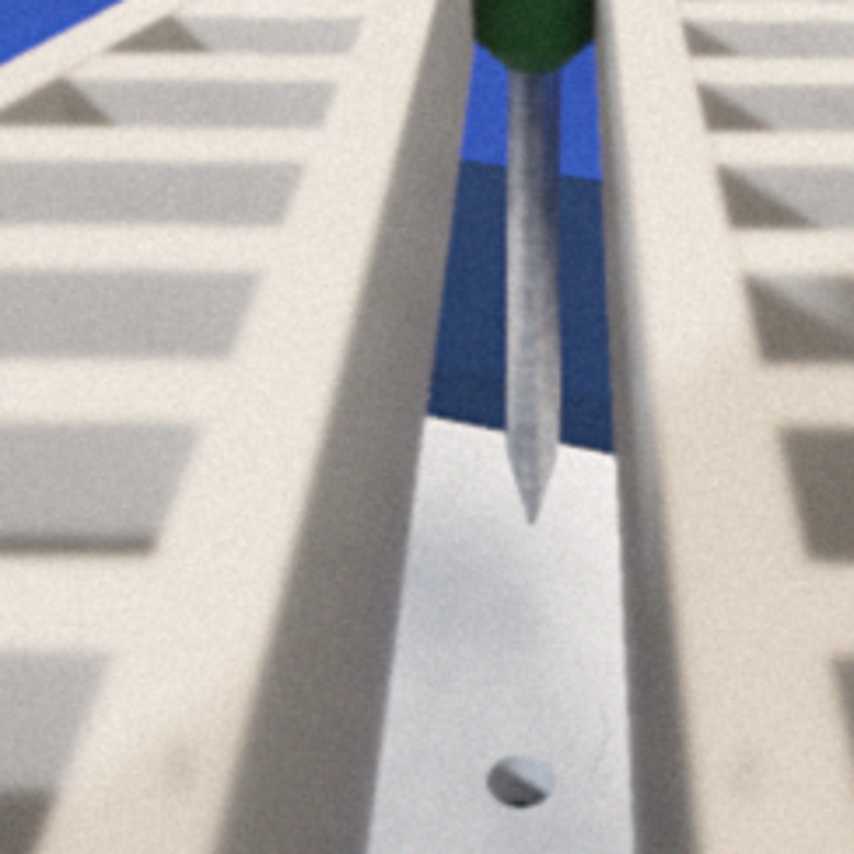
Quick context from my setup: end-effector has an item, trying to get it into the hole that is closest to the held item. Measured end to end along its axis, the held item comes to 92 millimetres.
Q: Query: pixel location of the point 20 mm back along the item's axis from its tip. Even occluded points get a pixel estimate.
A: (533, 255)

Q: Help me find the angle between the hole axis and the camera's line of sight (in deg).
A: 47

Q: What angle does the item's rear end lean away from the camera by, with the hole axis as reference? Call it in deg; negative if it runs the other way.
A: 2

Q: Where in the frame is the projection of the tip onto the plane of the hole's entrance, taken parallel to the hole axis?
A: (527, 691)

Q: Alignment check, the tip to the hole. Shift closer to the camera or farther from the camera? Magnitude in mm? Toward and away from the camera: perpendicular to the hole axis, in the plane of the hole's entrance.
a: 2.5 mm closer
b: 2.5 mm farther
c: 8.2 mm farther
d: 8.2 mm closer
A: d

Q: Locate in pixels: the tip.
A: (532, 522)

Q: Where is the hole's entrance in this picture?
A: (520, 781)

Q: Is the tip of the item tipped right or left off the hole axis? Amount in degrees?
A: 1° right

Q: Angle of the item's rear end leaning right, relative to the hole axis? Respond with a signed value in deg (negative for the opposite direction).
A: -1

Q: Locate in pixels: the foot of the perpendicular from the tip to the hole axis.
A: (525, 602)

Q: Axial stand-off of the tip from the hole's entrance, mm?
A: 13.7 mm
